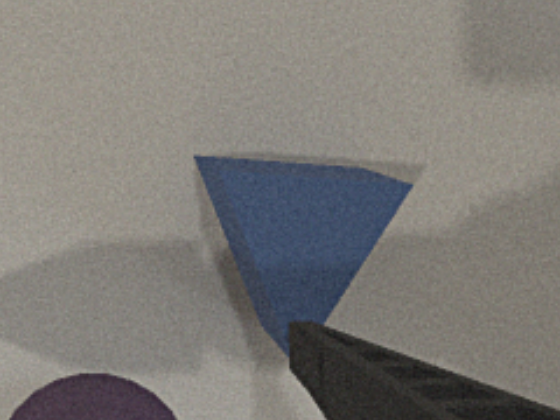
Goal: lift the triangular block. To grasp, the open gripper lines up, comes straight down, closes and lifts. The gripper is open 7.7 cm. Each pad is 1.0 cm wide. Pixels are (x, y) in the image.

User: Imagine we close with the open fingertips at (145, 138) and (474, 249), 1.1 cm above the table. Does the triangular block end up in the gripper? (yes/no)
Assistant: yes
